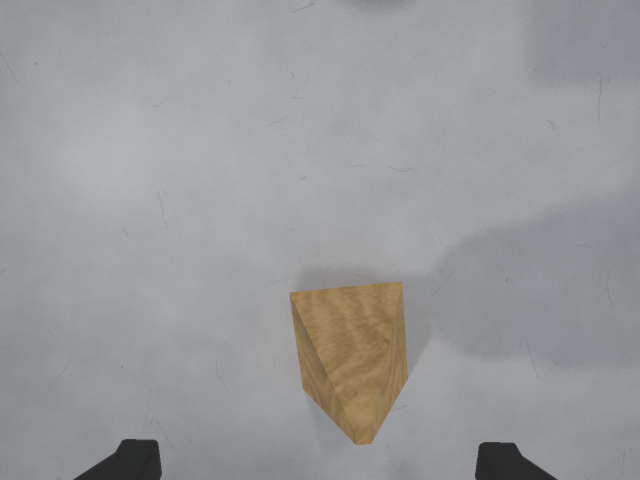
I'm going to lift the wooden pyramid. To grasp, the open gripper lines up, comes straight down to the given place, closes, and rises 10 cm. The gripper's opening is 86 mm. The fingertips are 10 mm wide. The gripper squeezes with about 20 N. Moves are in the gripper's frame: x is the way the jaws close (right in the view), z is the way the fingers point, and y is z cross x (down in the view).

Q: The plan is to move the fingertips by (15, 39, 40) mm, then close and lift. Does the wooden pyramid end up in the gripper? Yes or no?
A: No

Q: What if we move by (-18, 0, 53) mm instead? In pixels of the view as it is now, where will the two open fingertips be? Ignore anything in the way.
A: (160, 352) and (383, 354)

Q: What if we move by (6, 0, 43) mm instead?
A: (216, 368) and (453, 370)
